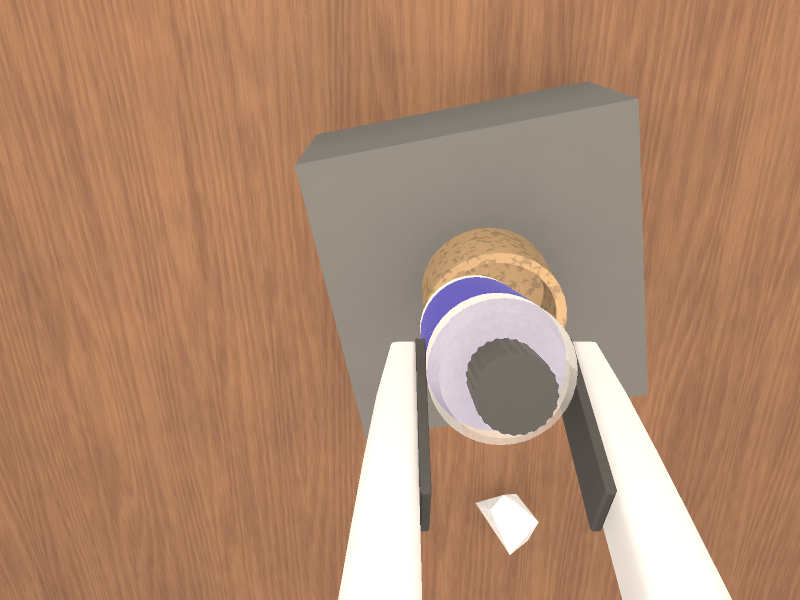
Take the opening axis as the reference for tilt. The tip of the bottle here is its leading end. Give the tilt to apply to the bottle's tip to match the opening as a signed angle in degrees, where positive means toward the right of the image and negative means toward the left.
+5°
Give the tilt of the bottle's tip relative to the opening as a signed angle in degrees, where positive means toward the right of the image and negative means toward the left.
-5°
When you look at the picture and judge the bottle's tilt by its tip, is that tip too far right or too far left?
The tip is too far left.
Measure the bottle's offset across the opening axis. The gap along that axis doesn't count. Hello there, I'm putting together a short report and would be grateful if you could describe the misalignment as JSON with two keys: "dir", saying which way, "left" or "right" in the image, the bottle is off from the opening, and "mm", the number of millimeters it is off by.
{"dir": "left", "mm": 6.2}
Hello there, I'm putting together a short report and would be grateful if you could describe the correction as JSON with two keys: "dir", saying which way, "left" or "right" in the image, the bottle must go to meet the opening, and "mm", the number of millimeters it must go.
{"dir": "right", "mm": 6.2}
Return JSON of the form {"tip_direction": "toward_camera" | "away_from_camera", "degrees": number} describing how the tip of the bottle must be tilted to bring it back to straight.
{"tip_direction": "toward_camera", "degrees": 16}
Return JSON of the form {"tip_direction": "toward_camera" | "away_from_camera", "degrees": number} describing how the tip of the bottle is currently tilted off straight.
{"tip_direction": "away_from_camera", "degrees": 16}
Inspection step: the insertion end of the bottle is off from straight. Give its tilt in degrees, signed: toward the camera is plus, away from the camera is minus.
-16°
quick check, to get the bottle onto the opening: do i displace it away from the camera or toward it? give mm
away from the camera, 4.8 mm
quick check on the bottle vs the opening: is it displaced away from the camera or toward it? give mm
toward the camera, 4.8 mm
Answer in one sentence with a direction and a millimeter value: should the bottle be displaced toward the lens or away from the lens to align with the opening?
It should be displaced 4.8 mm away from the lens.
